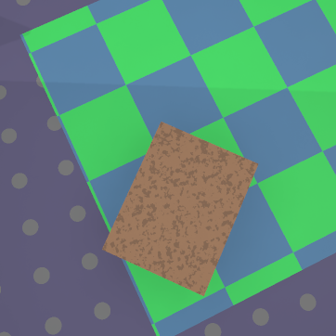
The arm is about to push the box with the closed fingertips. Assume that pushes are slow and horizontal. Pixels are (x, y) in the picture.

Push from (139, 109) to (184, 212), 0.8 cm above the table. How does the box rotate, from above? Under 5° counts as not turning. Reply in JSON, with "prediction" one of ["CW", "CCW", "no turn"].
{"prediction": "CW"}
